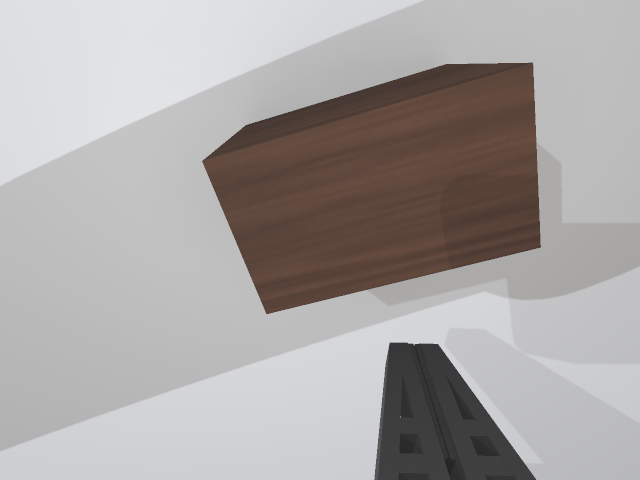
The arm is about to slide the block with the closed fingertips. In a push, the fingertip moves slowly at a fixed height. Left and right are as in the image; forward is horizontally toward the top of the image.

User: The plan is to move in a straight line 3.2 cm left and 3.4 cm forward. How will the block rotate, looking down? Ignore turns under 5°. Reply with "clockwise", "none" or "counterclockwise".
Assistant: clockwise

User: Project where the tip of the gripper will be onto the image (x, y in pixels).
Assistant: (275, 227)

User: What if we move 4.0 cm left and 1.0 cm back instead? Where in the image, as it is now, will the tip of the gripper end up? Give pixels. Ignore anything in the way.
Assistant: (253, 386)

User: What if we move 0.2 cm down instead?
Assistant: (409, 347)

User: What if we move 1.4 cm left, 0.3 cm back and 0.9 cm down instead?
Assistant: (350, 339)

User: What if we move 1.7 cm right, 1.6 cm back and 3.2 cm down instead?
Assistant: (435, 326)
